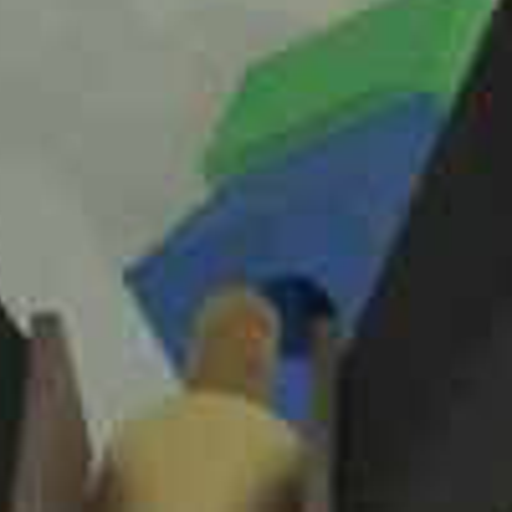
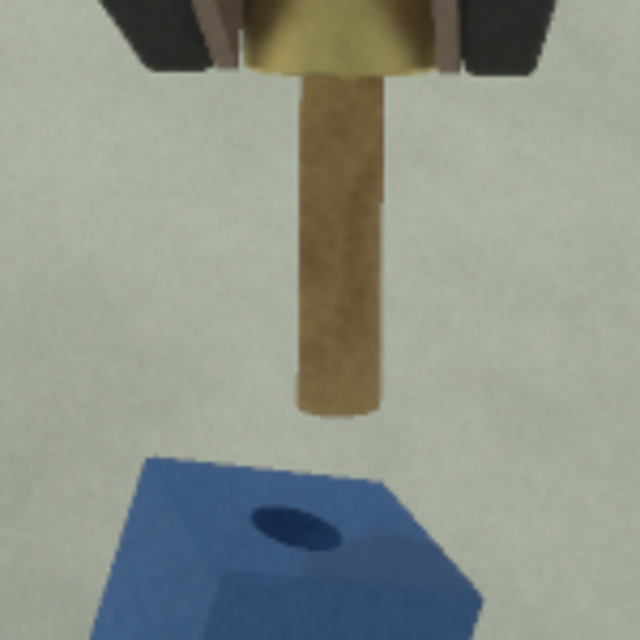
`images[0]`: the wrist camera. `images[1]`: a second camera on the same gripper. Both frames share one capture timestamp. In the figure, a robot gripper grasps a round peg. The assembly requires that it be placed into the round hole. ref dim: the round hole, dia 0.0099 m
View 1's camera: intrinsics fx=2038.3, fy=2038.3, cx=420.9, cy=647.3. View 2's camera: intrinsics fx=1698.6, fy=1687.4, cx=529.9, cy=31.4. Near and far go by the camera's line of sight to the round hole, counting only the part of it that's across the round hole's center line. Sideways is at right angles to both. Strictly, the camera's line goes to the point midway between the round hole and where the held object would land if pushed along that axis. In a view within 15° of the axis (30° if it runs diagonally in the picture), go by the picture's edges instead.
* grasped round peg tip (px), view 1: [238, 327]
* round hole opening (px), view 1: [295, 317]
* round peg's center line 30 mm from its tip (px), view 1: [212, 470]
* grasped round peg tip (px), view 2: [339, 405]
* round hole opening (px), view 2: [296, 528]
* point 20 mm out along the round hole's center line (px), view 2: [354, 347]
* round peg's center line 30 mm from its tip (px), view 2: [341, 107]
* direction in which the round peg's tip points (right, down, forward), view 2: [-0.02, 1.00, 0.06]
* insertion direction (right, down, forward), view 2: [-0.30, 0.95, 0.07]
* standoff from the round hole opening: 15.3 mm
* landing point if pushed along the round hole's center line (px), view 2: [293, 548]
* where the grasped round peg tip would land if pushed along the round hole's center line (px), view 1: [291, 272]
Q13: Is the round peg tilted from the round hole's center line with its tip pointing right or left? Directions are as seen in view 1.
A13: left
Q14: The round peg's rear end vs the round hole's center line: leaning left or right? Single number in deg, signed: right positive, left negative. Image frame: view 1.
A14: 13
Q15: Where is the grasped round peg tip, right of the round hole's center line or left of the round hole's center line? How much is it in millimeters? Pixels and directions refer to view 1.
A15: left, 3.6 mm
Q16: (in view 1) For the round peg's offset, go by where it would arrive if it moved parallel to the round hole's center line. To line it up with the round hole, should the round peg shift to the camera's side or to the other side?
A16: the other side
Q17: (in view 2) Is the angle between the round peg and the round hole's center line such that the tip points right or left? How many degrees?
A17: right, 17°
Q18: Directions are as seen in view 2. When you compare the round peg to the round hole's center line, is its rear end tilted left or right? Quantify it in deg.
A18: left, 17°
